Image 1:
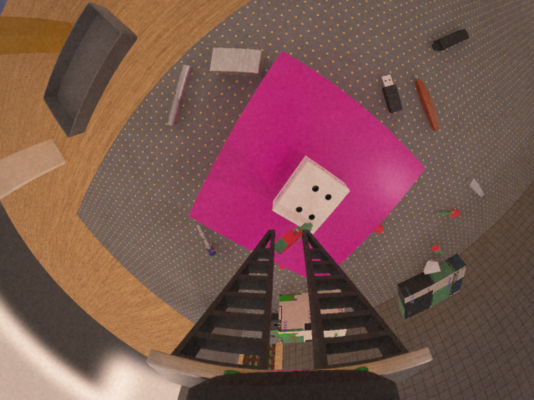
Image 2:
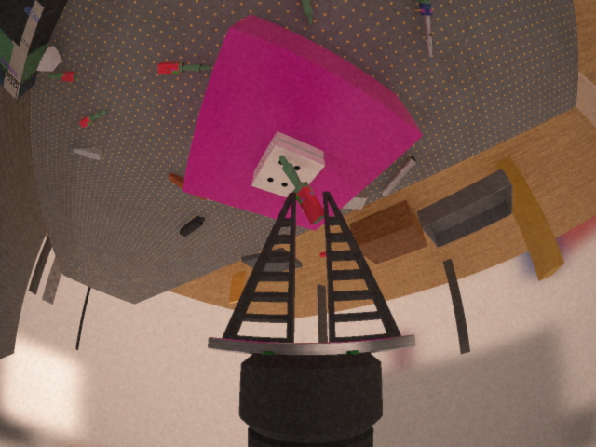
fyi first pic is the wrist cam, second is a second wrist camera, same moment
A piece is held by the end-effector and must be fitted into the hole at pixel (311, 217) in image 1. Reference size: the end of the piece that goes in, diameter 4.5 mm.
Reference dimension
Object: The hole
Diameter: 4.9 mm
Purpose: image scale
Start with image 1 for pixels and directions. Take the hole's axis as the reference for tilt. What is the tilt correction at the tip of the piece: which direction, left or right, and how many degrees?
Left, 22°
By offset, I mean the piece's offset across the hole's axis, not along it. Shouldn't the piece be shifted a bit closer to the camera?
Yes
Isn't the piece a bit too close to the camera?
No
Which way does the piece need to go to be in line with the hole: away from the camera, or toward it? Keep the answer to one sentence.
It needs to go toward the camera.
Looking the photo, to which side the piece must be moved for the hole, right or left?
Right
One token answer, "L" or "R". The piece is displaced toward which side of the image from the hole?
L
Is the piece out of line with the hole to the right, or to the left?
left
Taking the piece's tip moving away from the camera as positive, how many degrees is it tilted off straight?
24°
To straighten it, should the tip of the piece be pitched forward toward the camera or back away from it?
The tip should be pitched forward toward the camera.
